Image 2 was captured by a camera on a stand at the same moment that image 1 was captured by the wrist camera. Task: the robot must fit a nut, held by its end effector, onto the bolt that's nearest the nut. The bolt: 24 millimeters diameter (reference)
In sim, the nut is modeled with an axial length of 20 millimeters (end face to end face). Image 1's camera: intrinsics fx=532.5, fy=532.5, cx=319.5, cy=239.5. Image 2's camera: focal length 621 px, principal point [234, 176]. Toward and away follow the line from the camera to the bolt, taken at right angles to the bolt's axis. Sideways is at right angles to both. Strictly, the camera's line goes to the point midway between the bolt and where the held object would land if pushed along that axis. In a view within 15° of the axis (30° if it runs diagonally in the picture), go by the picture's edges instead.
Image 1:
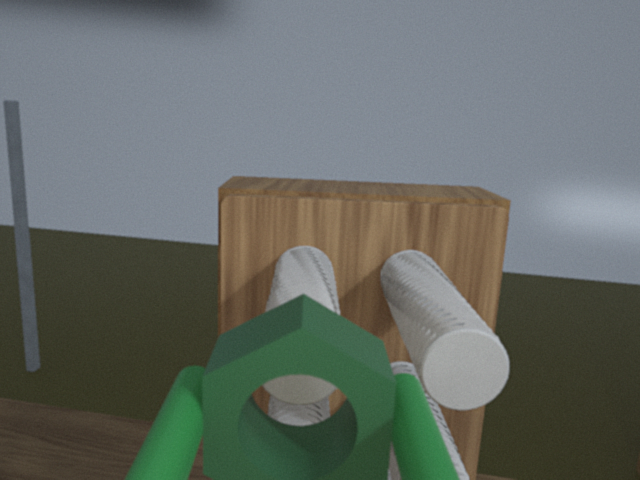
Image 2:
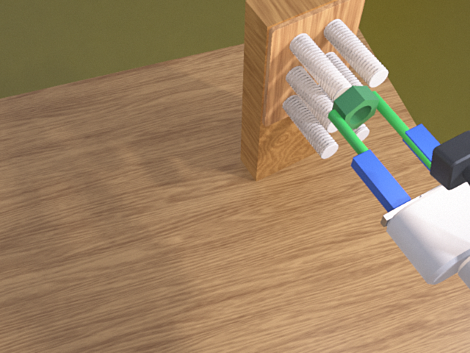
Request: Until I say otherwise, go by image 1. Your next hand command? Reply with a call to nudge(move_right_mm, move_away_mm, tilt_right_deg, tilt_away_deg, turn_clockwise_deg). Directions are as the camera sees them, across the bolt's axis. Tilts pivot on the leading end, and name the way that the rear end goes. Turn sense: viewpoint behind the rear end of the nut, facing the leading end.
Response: nudge(-0.1, 0.0, 0, 0, 0)
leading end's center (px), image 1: [300, 380]
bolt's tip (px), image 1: [300, 365]
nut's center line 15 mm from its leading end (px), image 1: [298, 414]
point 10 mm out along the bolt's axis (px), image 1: [299, 385]
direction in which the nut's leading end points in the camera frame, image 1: [-0.01, -0.24, 0.97]
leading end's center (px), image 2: [348, 100]
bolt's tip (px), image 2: [343, 95]
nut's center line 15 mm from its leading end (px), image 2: [357, 111]
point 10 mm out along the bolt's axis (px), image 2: [349, 102]
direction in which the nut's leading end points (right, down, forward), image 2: [-0.49, -0.74, 0.46]
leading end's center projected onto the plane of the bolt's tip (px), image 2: [343, 95]
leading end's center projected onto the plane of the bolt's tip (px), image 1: [300, 365]
